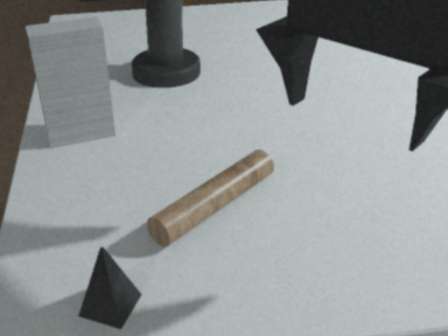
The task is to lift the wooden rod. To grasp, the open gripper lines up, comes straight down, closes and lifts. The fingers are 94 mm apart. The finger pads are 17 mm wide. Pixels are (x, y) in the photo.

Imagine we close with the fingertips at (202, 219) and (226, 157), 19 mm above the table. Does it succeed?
No.
